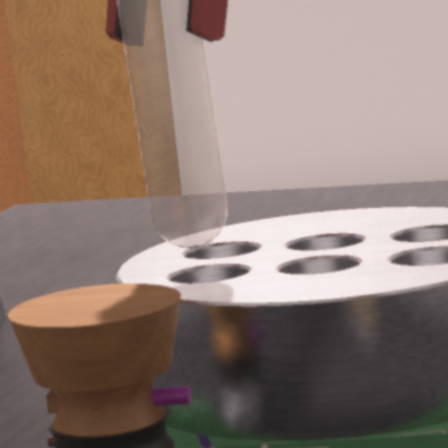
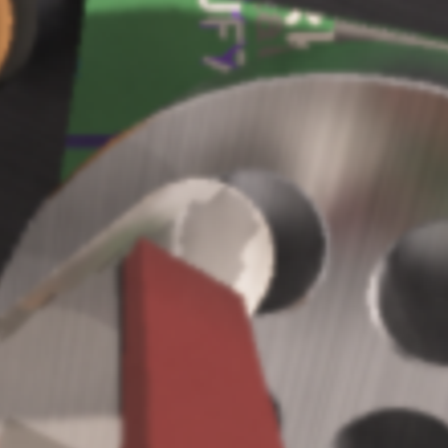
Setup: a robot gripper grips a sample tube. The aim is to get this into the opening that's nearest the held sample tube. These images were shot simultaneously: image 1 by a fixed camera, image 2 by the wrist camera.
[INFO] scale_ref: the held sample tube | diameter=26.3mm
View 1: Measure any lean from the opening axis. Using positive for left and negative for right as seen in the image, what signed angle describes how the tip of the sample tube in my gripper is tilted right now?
-2°
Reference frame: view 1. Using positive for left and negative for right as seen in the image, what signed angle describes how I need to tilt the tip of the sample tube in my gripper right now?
2°
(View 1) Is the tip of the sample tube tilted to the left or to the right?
The tip is tilted to the right.
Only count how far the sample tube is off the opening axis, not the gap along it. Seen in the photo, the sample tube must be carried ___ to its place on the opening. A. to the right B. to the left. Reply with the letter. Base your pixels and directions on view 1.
A
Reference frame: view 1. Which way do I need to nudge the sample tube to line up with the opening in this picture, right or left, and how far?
Right, 3.9 mm
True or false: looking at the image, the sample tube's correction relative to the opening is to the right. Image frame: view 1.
True
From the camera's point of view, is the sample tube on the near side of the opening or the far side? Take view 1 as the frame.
The near side.
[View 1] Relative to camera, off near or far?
Near
